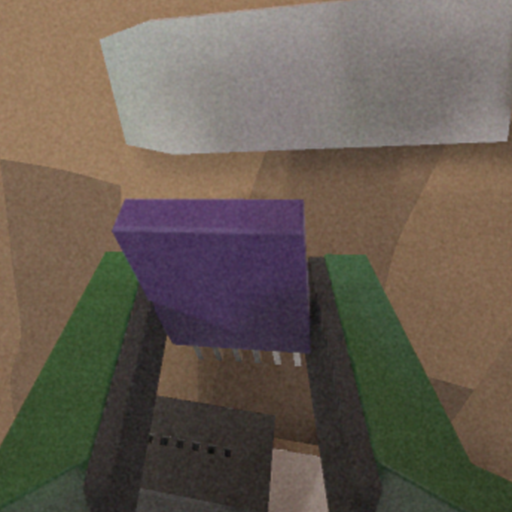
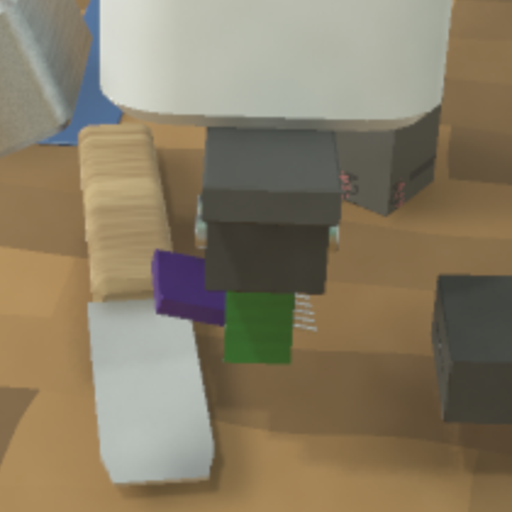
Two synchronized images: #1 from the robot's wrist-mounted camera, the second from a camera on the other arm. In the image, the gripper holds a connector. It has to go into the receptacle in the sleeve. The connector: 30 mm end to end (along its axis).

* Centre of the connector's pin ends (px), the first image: [249, 359]
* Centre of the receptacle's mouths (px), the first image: [187, 445]
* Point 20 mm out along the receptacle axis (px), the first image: [183, 359]
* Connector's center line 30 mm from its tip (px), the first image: [207, 216]
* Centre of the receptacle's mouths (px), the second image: [440, 346]
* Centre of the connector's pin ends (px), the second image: [311, 311]
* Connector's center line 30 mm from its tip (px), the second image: [157, 281]
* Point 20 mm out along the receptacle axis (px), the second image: [330, 344]
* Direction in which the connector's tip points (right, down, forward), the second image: [0.96, 0.17, 0.21]
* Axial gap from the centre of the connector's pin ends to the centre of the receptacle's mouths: 23 mm
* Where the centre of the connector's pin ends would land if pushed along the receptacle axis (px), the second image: [436, 313]
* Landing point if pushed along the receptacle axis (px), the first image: [245, 462]
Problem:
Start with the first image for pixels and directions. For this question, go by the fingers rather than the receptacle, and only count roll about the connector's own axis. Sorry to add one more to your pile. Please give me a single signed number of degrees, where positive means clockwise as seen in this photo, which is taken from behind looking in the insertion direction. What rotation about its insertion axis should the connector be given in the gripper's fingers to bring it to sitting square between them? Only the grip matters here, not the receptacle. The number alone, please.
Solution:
-6
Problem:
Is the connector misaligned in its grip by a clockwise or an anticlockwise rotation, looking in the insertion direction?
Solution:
Clockwise
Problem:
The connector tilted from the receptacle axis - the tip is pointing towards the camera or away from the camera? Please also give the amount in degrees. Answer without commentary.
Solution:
Away, 15°
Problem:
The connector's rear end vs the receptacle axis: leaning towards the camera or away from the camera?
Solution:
Towards
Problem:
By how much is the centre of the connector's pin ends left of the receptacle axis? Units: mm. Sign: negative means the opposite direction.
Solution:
-9
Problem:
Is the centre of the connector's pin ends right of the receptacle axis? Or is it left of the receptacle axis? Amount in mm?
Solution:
Right, 9 mm
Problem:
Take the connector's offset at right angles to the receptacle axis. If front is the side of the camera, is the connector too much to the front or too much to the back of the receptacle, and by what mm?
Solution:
Too much to the front, 3 mm.
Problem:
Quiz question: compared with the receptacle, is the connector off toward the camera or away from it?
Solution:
Toward it
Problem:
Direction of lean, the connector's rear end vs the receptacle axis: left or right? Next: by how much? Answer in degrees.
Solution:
Left, 9°
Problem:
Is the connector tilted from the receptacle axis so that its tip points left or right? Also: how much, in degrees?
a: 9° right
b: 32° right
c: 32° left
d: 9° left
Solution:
a
